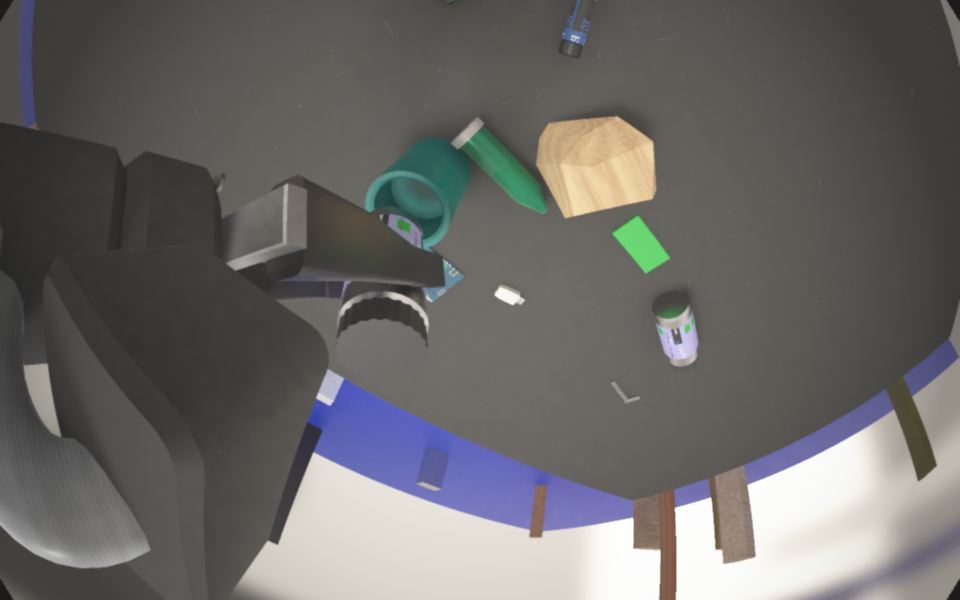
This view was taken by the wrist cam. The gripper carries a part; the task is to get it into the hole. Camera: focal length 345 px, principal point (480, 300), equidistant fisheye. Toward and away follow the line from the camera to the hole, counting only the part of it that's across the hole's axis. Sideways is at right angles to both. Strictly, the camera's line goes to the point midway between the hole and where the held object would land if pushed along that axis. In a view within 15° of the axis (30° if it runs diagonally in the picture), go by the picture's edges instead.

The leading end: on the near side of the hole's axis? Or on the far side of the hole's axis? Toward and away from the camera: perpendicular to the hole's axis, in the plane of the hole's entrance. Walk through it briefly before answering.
Leading end at (389, 234), hole at (406, 212)
Gap along the axis ≈ 23.4 mm
Pushed straight in, it lands at (403, 215)
Its miss has a component of 3.8 px to the far side
Scale that way ≈ 1.27 px/mm
Offset = 3.8 / 1.27 = 3.0 mm
Answer: Far side
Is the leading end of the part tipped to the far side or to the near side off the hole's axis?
Far side
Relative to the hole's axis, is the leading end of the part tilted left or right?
Left
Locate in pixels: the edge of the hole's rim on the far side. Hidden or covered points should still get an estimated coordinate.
(390, 235)
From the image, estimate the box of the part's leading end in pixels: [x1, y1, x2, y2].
[360, 208, 418, 258]
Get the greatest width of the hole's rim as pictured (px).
72
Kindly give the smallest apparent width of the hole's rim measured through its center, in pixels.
60
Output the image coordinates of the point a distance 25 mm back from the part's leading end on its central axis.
(387, 258)
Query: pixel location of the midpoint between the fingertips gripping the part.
(392, 278)
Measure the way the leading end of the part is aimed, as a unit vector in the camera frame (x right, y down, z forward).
[-0.16, -0.66, 0.74]
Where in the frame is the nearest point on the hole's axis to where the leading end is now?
(393, 232)
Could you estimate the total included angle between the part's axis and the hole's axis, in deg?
19
